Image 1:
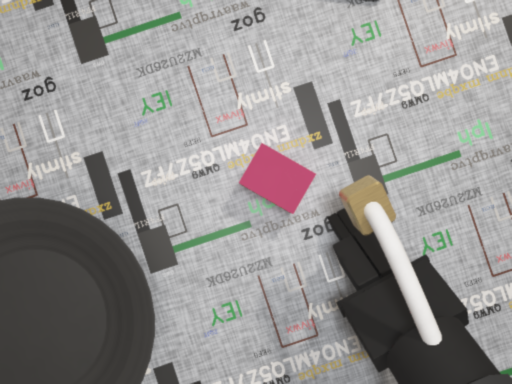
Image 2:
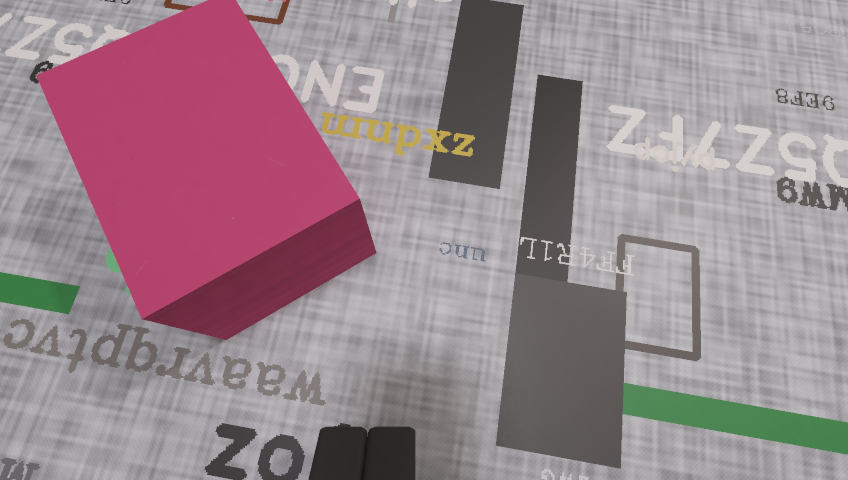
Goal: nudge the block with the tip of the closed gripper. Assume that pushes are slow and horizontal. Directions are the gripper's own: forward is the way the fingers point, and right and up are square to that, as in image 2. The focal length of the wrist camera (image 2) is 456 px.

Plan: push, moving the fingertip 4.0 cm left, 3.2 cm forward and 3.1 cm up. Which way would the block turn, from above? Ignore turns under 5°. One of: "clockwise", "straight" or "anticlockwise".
clockwise
